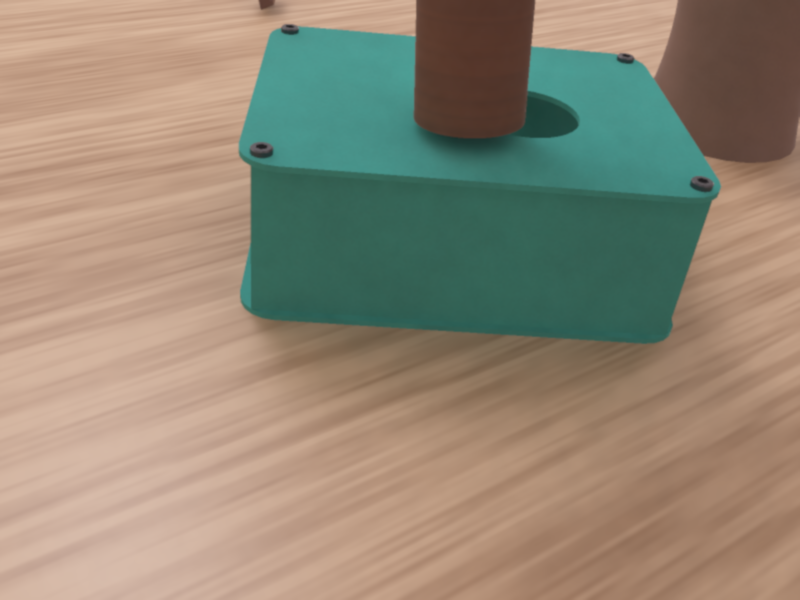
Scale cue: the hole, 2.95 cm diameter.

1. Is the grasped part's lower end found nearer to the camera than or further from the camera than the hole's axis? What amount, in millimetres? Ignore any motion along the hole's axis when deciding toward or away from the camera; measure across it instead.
15.7 mm nearer
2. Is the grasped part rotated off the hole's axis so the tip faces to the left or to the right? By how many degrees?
5° right
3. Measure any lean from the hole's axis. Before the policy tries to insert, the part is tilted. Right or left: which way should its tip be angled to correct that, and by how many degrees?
Left, 5 degrees
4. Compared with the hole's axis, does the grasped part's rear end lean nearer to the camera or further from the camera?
further
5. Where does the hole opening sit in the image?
(522, 112)
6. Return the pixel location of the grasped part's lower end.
(469, 118)
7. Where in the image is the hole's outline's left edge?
(464, 103)
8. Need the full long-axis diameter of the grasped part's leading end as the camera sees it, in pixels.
111
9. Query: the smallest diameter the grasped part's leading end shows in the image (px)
37
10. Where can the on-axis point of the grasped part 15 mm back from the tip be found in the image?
(472, 55)
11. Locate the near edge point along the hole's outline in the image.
(519, 136)
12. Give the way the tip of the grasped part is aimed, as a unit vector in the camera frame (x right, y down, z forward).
[-0.01, 0.86, 0.51]
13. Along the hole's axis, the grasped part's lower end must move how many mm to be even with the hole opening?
3.0 mm
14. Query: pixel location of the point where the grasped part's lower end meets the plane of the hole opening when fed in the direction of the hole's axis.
(467, 130)
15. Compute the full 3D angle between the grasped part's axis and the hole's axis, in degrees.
7
